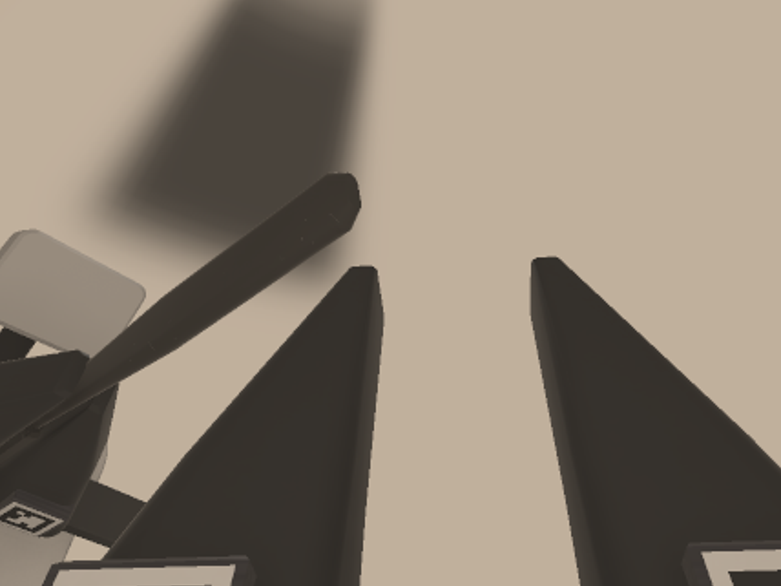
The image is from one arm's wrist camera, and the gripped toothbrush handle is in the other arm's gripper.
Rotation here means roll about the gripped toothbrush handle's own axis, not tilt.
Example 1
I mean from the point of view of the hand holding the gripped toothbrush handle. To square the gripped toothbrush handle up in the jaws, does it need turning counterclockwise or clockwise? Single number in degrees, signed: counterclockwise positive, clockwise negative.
18.4
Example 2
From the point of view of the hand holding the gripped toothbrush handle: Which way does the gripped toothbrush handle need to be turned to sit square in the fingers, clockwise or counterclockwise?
Counterclockwise
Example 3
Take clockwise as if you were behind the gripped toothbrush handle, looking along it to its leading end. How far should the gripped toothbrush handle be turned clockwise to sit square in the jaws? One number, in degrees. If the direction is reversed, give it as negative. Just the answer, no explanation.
-18.4
